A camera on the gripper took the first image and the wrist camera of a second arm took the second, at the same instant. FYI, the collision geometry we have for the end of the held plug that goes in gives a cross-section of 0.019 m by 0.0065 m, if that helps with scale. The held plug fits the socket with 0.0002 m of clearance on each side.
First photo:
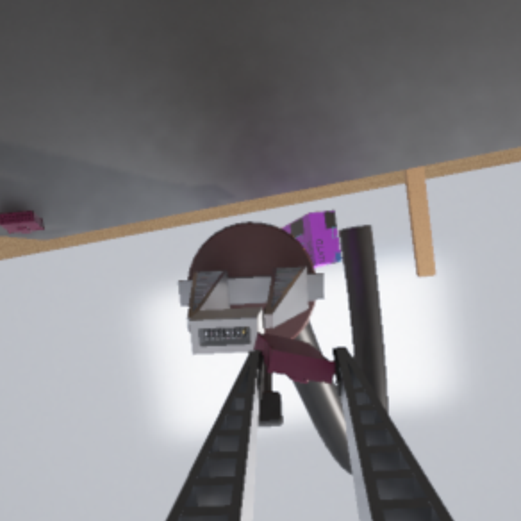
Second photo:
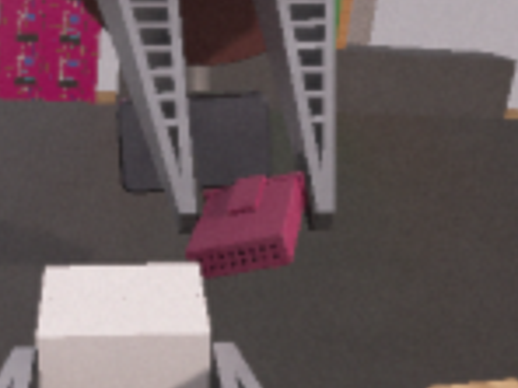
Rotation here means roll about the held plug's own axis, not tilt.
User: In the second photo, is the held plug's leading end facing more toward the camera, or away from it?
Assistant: Toward
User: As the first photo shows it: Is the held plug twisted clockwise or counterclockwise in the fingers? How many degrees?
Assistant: Clockwise, 17°
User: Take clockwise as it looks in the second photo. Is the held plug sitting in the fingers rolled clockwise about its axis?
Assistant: No
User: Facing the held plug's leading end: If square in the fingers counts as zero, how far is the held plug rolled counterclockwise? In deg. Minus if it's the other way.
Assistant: 17
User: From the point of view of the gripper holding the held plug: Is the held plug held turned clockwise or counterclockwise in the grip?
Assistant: Clockwise
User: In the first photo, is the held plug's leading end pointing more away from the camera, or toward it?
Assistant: Away
